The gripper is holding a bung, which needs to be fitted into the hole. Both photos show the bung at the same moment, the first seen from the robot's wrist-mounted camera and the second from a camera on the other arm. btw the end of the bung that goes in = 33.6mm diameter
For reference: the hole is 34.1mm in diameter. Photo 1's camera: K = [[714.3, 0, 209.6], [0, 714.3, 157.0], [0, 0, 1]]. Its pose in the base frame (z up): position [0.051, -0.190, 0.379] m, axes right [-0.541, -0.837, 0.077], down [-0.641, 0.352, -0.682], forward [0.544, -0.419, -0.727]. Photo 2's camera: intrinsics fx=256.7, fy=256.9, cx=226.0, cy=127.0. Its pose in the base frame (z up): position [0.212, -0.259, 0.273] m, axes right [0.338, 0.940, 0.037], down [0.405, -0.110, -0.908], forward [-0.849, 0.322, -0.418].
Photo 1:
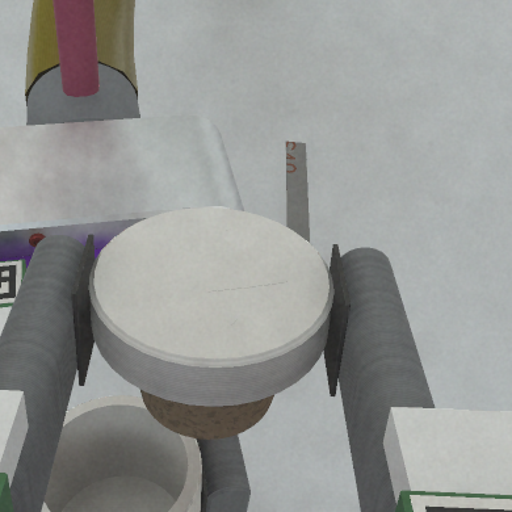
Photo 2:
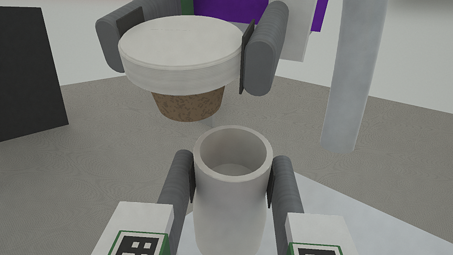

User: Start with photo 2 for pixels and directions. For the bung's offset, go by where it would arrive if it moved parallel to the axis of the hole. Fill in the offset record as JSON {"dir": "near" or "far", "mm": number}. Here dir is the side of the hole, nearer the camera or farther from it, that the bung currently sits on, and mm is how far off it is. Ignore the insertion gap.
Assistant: {"dir": "far", "mm": 4.7}

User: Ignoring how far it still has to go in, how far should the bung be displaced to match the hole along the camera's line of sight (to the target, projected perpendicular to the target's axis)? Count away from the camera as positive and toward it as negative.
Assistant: -4.7 mm
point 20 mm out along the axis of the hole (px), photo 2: [234, 118]
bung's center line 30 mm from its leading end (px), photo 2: [183, 36]
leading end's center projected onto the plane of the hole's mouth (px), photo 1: [204, 461]
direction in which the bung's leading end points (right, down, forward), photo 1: [-0.03, 0.87, 0.49]

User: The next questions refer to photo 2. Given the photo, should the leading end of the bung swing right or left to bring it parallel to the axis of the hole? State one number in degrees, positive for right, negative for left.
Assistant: -0.8

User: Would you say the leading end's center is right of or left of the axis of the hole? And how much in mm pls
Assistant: left, 20.4 mm

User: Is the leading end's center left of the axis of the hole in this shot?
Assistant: yes
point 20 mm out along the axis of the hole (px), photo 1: [110, 408]

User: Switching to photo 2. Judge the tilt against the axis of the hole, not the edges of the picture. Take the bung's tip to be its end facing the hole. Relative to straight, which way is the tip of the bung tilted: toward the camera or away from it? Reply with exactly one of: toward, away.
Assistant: away
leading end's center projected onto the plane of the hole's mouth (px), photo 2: [193, 144]
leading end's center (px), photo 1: [207, 383]
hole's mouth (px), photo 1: [114, 465]
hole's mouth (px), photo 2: [233, 149]
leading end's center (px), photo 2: [190, 101]
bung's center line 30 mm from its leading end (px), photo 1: [211, 273]
